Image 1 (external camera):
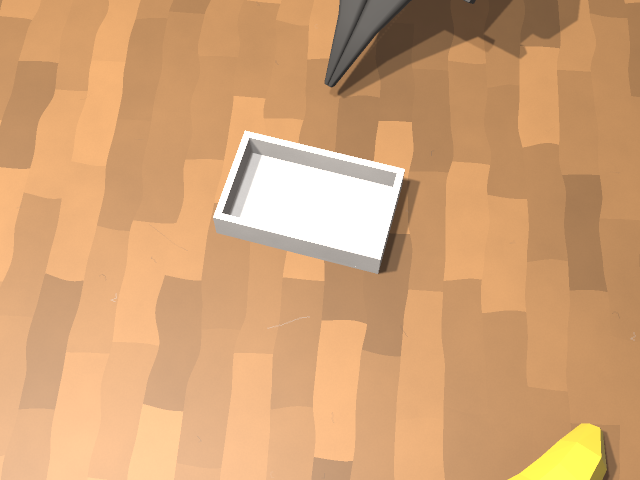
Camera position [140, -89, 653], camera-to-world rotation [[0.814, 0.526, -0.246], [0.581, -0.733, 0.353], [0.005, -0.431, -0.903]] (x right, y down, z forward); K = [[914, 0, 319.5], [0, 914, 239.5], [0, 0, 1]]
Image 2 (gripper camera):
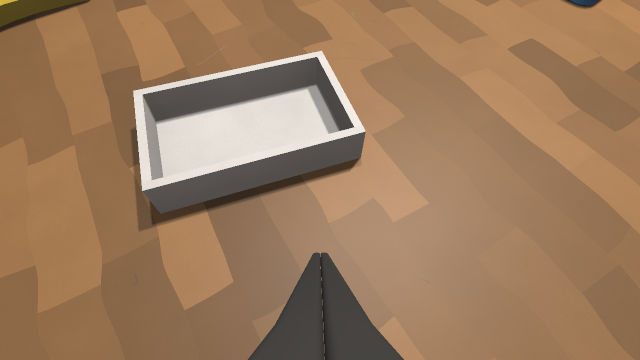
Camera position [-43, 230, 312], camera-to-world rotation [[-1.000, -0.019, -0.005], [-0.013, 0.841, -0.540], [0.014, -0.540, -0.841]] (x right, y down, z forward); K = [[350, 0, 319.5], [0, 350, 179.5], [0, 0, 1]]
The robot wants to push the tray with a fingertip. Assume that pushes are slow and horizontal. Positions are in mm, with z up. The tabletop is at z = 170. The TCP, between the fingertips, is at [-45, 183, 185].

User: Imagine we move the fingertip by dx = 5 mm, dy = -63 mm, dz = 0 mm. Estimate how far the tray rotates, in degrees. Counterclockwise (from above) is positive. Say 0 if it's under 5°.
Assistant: 13

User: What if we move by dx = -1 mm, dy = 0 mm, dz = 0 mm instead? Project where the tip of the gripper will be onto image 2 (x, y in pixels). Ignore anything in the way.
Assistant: [324, 258]
